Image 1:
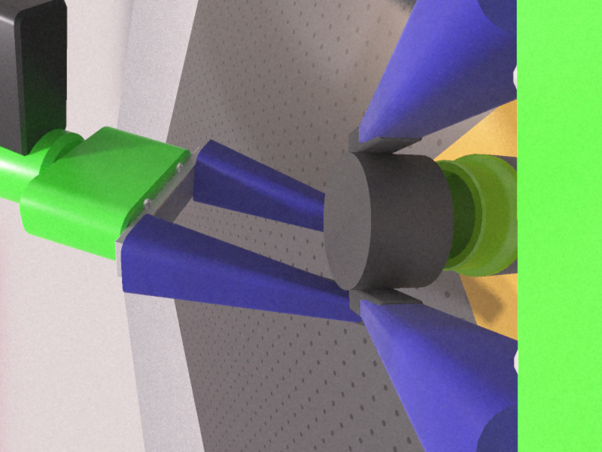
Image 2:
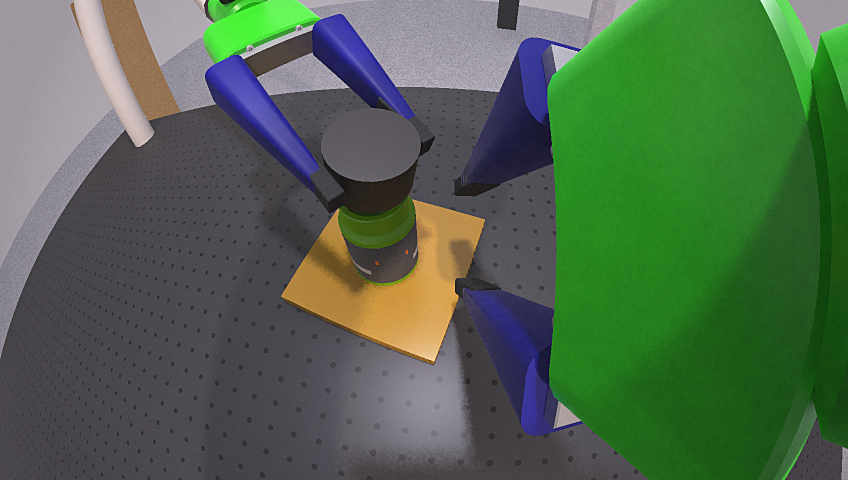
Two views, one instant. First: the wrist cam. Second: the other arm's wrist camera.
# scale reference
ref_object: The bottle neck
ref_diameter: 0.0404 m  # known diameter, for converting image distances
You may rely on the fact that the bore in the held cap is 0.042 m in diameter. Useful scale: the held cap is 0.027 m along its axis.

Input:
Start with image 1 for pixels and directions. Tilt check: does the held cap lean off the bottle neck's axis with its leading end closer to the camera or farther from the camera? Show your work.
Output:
Leading end at (417, 221)
20 mm back along its center line: (363, 221)
If it were straight, that would be at (371, 221)
The difference has a component of 9.1 px farther from the camera
At about 1.82 px/mm, that's 9.1 / 1.82 = 5.0 mm
Its tail end leans asin(5.0 / 20) = 14° that way, so its leading end points closer to the camera
So: closer
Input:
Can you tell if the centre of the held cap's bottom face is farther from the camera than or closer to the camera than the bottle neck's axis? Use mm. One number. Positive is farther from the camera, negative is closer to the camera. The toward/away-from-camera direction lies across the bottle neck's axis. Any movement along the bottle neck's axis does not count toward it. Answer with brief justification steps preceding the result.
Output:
Image 1: leading end at (417, 221), bottle neck at (438, 215)
Image 2: leading end at (370, 175), bottle neck at (372, 193)
Let g be the gap along the axis, d the offset away from image 1's camera, and s the offset downward in image 1
s ≈ 2.0 mm
In image 1 it looks 7.3 mm out along the axis: 0.7 g + 0.71 d - 0.01 s = 7.3
In image 2 it looks 9.5 mm out along the axis: 0.71 g - 0.62 d + 0.33 s = 9.5
Solving: g = 11.5 mm, d = -1.1 mm
So: -1.1
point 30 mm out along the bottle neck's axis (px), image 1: (373, 215)
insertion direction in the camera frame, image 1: [0.87, -0.01, 0.49]
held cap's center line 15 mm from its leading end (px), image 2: (370, 157)
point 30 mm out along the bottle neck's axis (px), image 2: (363, 151)
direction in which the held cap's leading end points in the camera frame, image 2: [-0.15, 0.41, 0.90]
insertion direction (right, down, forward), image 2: [0.02, 0.58, 0.82]
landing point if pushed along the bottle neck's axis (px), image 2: (373, 190)
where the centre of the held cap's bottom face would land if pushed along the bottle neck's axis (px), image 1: (441, 221)
